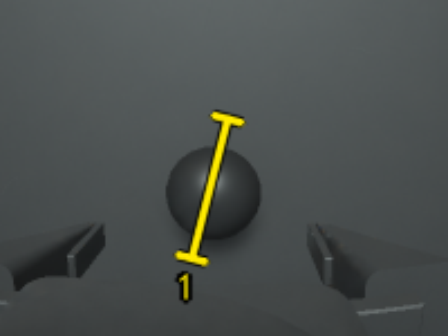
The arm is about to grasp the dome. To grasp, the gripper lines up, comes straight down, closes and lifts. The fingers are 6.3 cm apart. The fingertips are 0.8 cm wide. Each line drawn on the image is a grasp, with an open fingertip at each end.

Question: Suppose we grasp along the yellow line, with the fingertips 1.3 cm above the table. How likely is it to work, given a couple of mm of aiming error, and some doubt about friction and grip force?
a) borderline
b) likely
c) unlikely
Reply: c
